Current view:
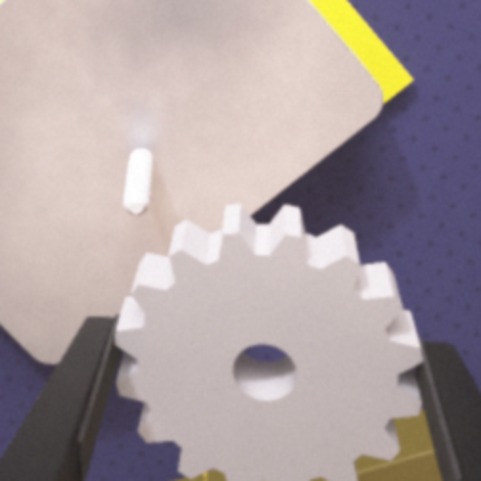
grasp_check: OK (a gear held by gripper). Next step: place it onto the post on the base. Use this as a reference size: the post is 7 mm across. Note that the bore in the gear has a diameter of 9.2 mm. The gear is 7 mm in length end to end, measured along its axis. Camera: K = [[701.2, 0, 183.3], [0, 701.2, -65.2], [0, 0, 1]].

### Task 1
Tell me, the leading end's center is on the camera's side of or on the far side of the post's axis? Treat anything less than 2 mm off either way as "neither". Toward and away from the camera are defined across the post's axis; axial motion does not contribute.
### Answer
camera's side
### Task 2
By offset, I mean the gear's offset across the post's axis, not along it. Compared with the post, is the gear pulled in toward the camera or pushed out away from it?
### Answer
Pulled in
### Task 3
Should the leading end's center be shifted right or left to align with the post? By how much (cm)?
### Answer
left, 2.5 cm
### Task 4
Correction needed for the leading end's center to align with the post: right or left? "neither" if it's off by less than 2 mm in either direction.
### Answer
left
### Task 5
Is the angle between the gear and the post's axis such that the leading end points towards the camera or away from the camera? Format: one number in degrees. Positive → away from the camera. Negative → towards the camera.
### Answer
-1
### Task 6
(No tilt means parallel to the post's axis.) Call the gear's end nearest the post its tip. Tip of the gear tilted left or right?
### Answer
Right
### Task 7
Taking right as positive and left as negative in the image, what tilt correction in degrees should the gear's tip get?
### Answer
-7°
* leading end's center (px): (265, 335)
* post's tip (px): (136, 207)
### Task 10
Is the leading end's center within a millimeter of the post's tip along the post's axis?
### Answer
no
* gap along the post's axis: 7.8 cm
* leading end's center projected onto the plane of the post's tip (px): (229, 122)
